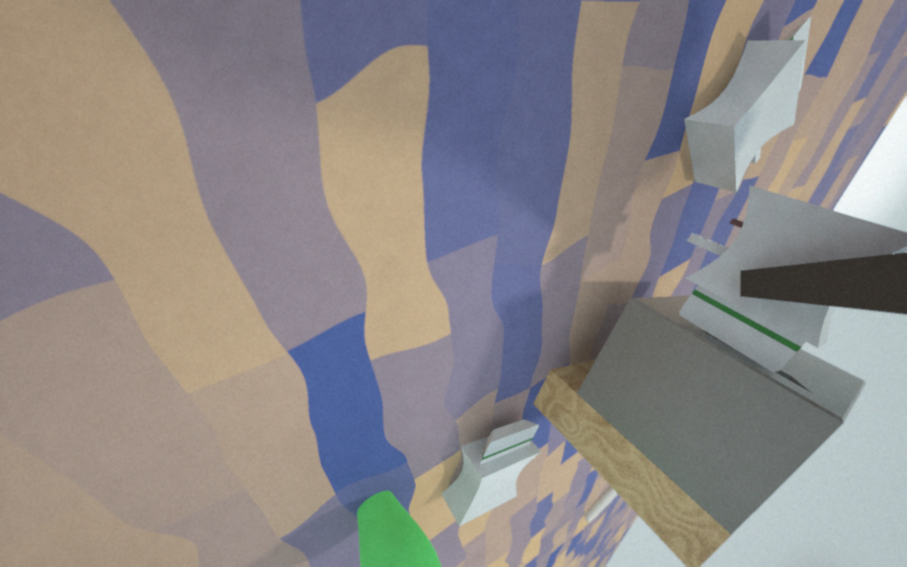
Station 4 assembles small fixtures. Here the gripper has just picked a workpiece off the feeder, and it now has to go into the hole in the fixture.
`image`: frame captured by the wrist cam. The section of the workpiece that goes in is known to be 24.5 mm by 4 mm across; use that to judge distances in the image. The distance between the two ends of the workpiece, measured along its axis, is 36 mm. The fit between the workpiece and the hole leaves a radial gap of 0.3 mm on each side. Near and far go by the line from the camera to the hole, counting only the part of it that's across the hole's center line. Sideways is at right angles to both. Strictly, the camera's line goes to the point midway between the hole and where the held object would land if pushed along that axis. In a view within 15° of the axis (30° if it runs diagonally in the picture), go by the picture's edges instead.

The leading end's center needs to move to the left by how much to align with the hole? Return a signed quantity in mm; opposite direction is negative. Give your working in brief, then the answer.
Leading end at (724, 340), hole at (751, 356)
Gap along the axis ≈ 0.6 mm
Pushed straight in, it lands at (723, 342)
Its miss has a component of 31.5 px to the left
Scale that way ≈ 4.91 px/mm
Offset = 31.5 / 4.91 = 6.4 mm
=> -6.4

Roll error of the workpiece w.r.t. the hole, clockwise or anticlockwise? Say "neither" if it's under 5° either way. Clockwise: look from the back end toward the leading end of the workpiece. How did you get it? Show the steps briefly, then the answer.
Across its leading end, its midline runs from (684, 315) to (772, 369)
Matched to the hole, that would run from (684, 315) to (772, 369)
So it's rolled about 0°
=> neither

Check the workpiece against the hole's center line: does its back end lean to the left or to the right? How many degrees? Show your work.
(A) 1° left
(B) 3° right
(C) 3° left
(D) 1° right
Leading end at (724, 340)
30 mm back along its center line: (808, 237)
If it were straight, that would be at (801, 234)
The difference has a component of 8.3 px to the right
At about 5.71 px/mm, that's 8.3 / 5.71 = 1.5 mm
Its back end leans asin(1.5 / 30) = 3° that way, so its leading end points to the left
=> B
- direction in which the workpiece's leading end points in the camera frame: [-0.33, 0.85, 0.41]
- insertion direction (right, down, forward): [-0.29, 0.88, 0.39]
